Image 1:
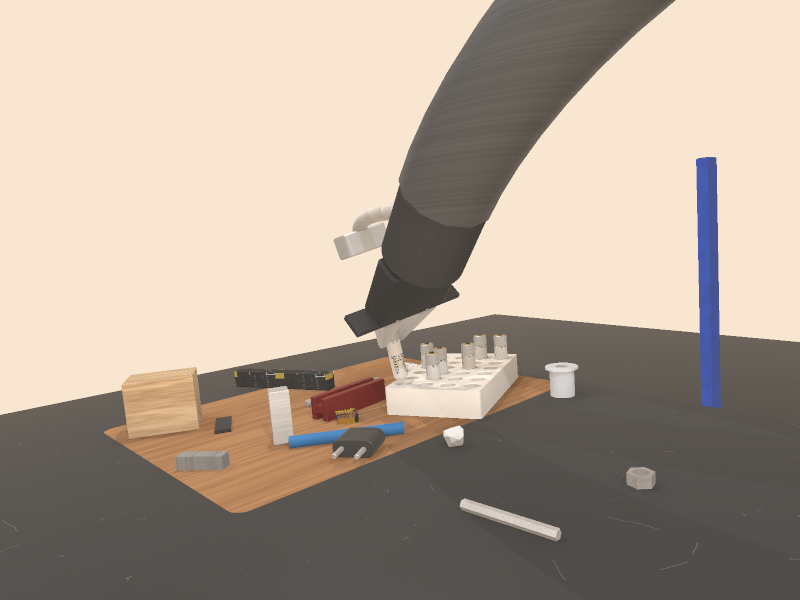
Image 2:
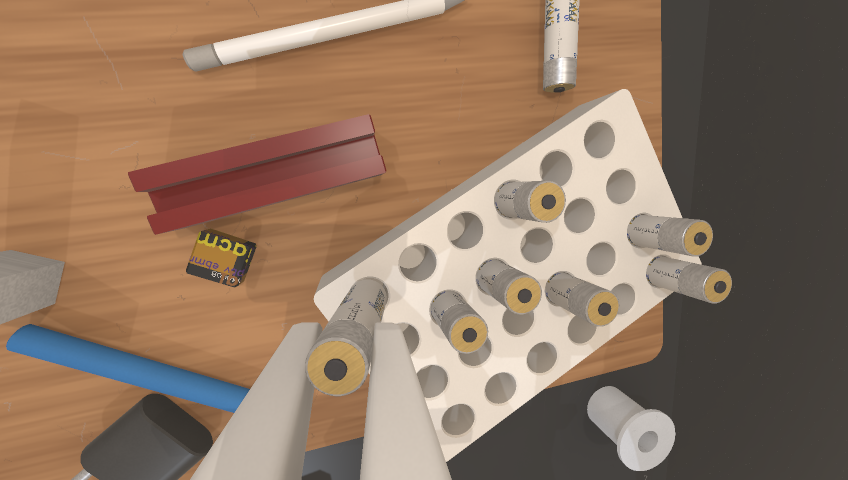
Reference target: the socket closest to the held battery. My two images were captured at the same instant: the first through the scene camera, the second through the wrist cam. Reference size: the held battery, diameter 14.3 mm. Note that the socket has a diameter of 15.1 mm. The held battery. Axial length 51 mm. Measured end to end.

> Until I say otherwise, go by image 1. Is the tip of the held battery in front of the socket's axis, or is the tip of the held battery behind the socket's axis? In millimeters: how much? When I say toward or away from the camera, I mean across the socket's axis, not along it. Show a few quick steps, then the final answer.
Image 1: tip at [401, 376], socket at [403, 383]
Image 2: tip at [367, 297], socket at [369, 296]
Let g be the gap along the axis, d the offset away from image 1's camera, and s the offset to the right in image 1
s ≈ -1.9 mm
In image 1 it looks 7.3 mm out along the axis: 0.97 g + 0.25 d = 7.3
In image 2 it looks 0.2 mm out along the axis: 0.31 g - 0.73 d + 0.61 s = 0.2
Solving: g = 7.2 mm, d = 1.2 mm
Answer: behind, 1.2 mm
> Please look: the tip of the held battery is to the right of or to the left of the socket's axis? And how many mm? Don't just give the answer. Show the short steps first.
Tip at [401, 376], socket at [403, 383]
Gap along the axis ≈ 7.2 mm
Pushed straight in, it lands at [401, 383]
Its miss has a component of 1.9 px to the left
Scale that way ≈ 1.0 px/mm
Offset = 1.9 / 1.0 = 1.9 mm
Answer: left, 1.9 mm
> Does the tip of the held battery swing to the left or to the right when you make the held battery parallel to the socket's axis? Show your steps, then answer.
Tip at [401, 376]
30 mm back along its center line: [394, 348]
If it were straight, that would be at [398, 346]
The difference has a component of 4.5 px to the left
At about 1.01 px/mm, that's 4.5 / 1.01 = 4.5 mm
Its back end leans asin(4.5 / 30) = 9° that way, so its tip points to the right
Answer: left
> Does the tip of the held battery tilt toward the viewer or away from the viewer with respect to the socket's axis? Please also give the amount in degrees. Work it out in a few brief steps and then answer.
If it were straight, the held battery would be seen about 76° from end-on
It's seen about 71° from end-on
Its back end leans 76 - 71 = 5° toward the viewer, so its tip points away from the viewer
Answer: away, 5°
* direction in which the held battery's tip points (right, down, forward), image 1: [0.22, 0.95, 0.22]
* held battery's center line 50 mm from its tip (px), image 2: [336, 368]
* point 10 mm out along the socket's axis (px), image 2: [370, 305]
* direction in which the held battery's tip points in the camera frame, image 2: [-0.03, -0.15, 0.99]
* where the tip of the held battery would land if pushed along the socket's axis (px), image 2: [366, 292]
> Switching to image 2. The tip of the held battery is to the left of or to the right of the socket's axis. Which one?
left
